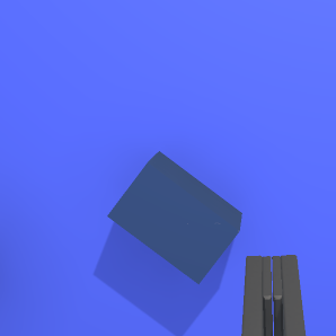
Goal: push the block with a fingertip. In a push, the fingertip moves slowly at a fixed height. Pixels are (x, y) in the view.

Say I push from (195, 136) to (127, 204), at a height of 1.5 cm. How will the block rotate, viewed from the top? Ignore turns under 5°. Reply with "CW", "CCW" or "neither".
CCW
